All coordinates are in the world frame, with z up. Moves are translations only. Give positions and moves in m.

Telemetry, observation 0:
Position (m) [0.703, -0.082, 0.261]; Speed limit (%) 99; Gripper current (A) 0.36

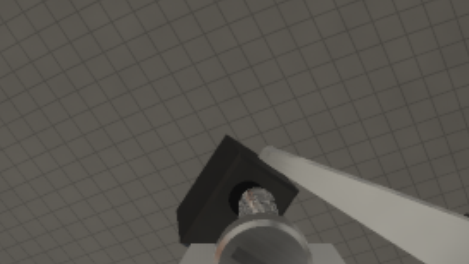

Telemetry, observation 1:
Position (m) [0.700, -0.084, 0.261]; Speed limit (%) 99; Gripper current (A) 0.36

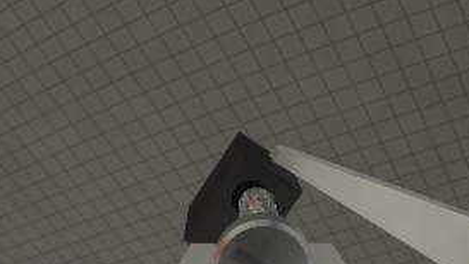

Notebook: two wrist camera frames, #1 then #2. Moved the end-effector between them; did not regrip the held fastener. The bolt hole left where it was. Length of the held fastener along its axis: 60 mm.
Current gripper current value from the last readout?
0.36 A
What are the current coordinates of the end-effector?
[0.700, -0.084, 0.261]
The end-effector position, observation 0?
[0.703, -0.082, 0.261]
